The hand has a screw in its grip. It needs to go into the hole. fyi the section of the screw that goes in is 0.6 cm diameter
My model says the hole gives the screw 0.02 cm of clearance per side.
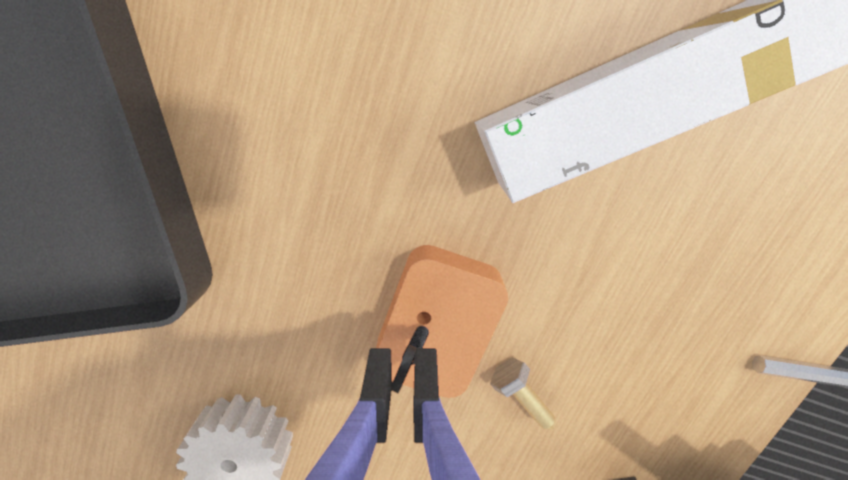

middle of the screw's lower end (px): (422, 331)
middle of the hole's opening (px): (424, 318)
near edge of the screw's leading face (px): (422, 325)
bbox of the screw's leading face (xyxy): [416, 325, 429, 337]
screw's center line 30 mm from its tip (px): (400, 376)
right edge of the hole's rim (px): (431, 318)
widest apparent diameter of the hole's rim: 15 px
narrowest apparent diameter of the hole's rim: 13 px
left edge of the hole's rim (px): (416, 318)
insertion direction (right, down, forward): [0.00, -0.34, 0.94]
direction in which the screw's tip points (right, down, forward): [0.26, -0.36, 0.90]
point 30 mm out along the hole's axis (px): (424, 360)
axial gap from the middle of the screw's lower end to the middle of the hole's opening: 2.6 mm
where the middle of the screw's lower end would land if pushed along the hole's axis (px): (422, 327)
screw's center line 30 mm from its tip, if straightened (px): (422, 375)
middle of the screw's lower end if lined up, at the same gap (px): (424, 321)
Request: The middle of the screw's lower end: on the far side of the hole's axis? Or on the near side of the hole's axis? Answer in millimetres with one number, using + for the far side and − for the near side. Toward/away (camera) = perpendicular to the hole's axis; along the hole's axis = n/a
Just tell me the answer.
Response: 4.7
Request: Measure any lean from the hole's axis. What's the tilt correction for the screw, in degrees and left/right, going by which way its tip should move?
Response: 15° left
